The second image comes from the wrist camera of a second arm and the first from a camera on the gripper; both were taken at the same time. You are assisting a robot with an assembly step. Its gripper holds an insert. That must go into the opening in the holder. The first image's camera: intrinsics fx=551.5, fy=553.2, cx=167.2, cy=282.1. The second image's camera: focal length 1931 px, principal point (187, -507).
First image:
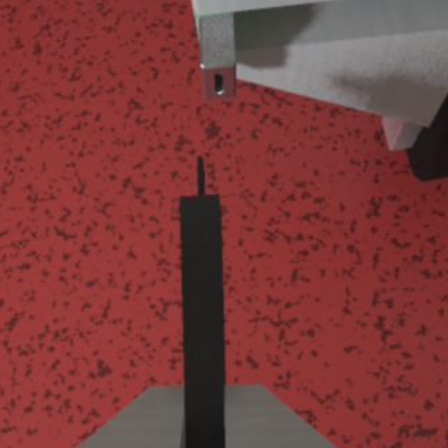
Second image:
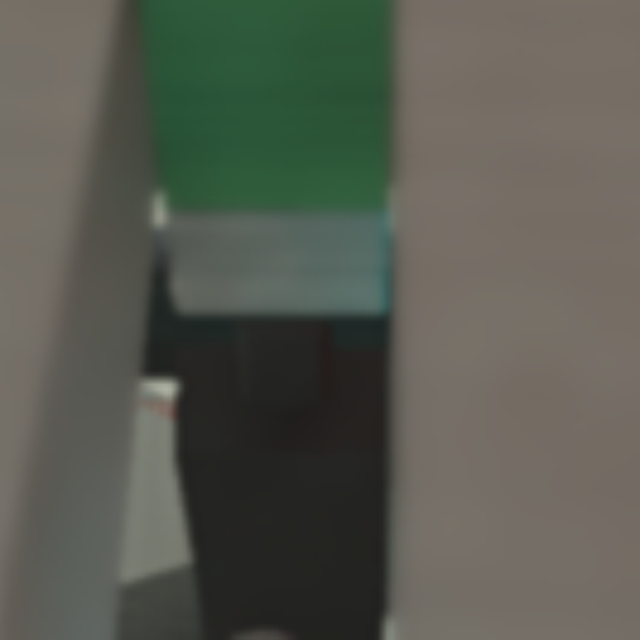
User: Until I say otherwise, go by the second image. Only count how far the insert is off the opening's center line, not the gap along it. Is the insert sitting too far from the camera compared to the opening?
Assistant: Yes

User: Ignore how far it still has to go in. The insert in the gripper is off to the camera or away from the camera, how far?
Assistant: Away from the camera, 3.0 mm.
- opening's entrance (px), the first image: (219, 84)
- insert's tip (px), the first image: (200, 162)
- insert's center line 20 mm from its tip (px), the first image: (204, 297)
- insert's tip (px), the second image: (283, 328)
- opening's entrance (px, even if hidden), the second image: (280, 258)
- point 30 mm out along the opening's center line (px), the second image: (292, 543)
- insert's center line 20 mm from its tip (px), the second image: (291, 502)
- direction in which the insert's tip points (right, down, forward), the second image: [-0.05, -0.76, -0.65]
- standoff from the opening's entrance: 12.5 mm
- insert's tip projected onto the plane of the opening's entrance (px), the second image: (277, 192)
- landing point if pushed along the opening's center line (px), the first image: (198, 85)
